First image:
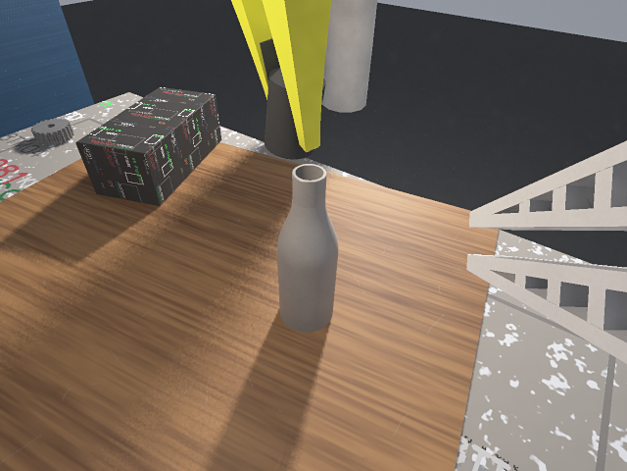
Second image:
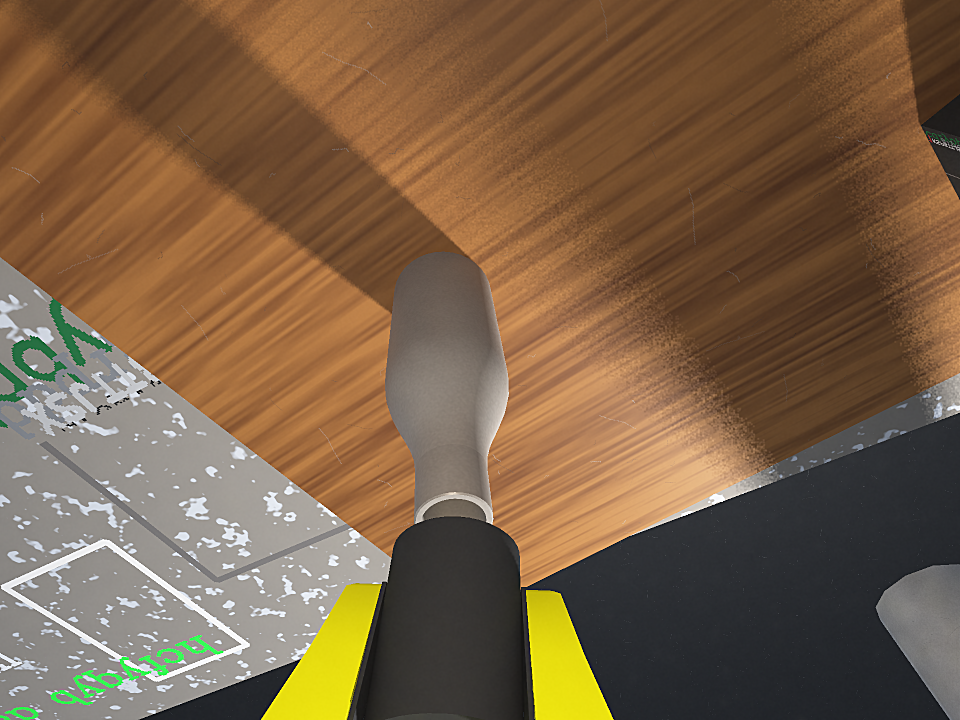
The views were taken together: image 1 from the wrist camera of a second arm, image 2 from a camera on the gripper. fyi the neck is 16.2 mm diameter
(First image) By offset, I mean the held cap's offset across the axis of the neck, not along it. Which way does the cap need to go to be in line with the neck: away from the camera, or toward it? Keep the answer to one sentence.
It needs to go away from the camera.
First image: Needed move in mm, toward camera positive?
-4.7 mm
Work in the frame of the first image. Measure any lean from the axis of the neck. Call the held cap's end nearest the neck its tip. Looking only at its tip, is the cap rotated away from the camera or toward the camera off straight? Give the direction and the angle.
Away from the camera, 3°
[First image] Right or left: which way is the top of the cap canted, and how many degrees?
Right, 7 degrees
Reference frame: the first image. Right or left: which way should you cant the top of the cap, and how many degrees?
Left, 7 degrees
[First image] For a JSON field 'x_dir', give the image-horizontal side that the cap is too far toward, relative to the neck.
left
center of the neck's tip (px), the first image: (309, 172)
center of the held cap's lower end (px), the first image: (289, 145)
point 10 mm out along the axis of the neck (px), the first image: (309, 153)
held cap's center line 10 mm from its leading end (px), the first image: (292, 124)
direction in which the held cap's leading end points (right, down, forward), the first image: [-0.15, 0.71, 0.69]
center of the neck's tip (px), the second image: (453, 521)
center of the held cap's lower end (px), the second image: (456, 554)
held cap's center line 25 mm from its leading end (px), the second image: (444, 714)
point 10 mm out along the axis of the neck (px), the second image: (455, 562)
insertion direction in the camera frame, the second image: [-0.08, -0.55, 0.83]
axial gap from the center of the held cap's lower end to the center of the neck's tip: 16.3 mm
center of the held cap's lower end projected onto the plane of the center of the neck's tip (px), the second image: (453, 485)
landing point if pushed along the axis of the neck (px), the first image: (289, 177)
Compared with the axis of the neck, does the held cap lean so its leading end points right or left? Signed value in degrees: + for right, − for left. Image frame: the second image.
6
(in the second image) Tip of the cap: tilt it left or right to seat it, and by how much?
Left by 6°
